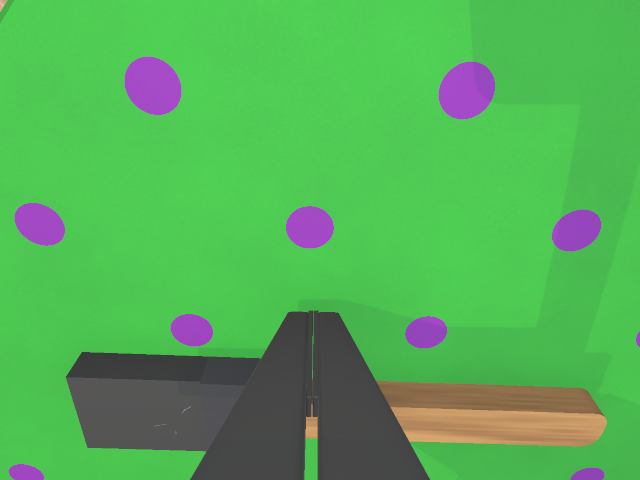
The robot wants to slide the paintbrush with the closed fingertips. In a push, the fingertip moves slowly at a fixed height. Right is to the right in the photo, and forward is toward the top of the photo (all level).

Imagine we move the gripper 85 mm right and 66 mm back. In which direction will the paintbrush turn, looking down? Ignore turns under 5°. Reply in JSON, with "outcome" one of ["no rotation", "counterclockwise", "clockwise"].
{"outcome": "clockwise"}

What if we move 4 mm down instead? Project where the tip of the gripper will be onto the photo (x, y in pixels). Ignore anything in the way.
(313, 311)
